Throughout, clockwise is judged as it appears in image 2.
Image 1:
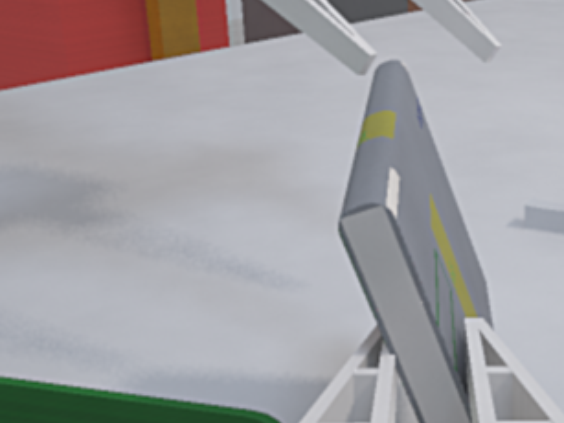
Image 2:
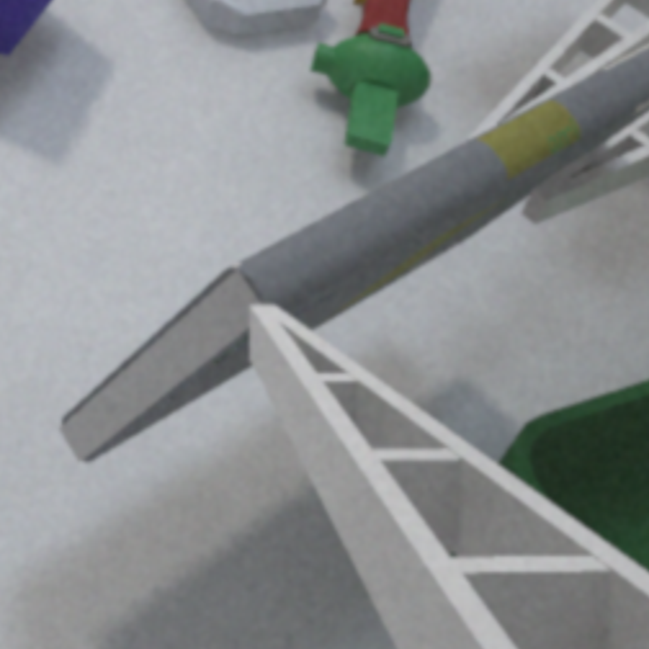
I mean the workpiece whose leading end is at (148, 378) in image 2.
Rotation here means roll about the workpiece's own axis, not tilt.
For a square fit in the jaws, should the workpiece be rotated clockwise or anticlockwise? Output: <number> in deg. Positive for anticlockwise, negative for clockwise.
+18.7
